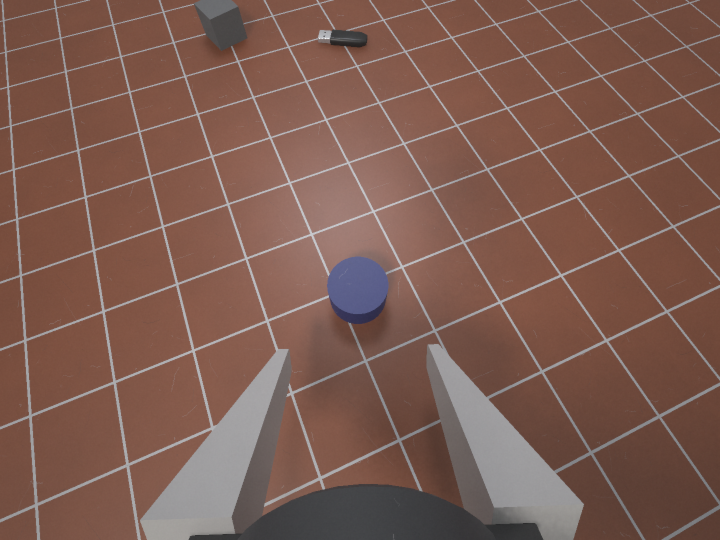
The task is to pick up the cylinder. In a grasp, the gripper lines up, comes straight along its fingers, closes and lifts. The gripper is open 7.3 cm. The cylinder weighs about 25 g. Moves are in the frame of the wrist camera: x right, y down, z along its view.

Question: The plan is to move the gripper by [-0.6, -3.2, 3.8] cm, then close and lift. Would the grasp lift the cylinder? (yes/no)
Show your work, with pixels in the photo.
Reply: Open fingertips: [292, 295] and [406, 291]
Their height above the table: 1.8 cm
Way in: clear.
The fingers overlap it by 1.5 cm from their tips.
Width at the pads: 3.7 cm
Once gripped, the pads press on it head-on.
Weight: about 25 g
Center of mass: [357, 290]
The pads can hold that.
Answer: yes

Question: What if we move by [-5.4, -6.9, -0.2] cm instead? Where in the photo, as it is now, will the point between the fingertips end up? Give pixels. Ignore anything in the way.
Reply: [257, 228]

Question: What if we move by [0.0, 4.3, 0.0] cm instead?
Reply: [358, 437]

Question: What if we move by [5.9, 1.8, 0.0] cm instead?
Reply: [469, 391]

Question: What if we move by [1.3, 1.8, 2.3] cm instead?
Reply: [380, 378]

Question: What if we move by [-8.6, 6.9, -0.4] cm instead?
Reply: [194, 491]

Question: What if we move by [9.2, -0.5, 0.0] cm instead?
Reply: [529, 347]

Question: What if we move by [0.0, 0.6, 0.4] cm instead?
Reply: [358, 365]
